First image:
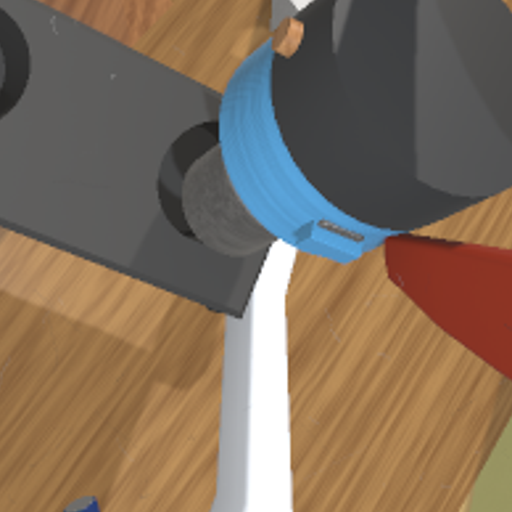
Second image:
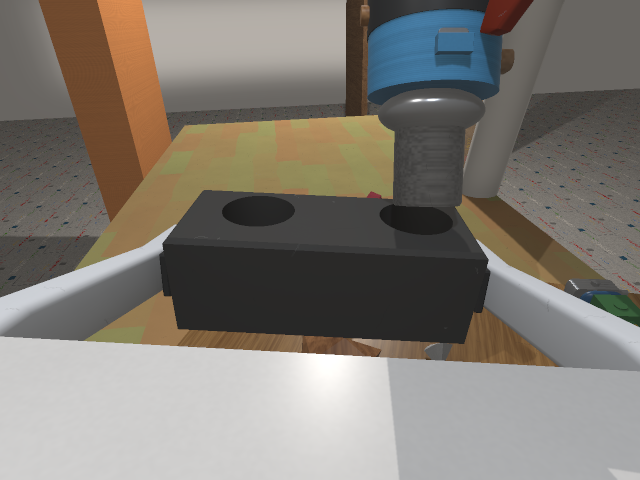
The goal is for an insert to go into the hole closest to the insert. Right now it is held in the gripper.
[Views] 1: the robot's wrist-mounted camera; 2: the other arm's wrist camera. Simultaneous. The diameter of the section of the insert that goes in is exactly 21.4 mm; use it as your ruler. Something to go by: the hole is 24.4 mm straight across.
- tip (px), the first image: (230, 203)
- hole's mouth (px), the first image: (217, 182)
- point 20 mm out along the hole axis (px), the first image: (258, 187)
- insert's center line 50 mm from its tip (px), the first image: (377, 110)
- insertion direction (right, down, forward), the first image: [-0.54, 0.05, 0.84]
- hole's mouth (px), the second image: (415, 217)
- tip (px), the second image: (426, 205)
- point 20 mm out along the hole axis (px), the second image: (425, 160)
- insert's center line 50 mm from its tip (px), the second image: (432, 40)
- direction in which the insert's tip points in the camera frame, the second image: [0.00, 0.99, 0.14]
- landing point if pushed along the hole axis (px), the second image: (423, 222)
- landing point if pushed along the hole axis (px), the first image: (218, 201)
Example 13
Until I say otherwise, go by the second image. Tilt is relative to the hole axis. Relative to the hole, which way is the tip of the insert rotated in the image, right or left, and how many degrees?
Right, 8 degrees
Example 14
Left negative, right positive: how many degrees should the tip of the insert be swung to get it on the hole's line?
-8°
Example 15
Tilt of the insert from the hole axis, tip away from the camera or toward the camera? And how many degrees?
toward, 20°
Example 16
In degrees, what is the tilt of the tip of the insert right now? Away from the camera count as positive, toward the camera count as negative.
-20°
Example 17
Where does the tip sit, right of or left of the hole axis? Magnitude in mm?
right, 2.6 mm
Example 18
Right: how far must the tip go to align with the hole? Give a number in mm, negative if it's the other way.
-2.6
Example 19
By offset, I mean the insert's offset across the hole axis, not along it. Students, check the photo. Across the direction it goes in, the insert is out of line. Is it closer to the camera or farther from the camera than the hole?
Closer
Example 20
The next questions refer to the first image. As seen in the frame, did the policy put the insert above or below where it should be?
Below
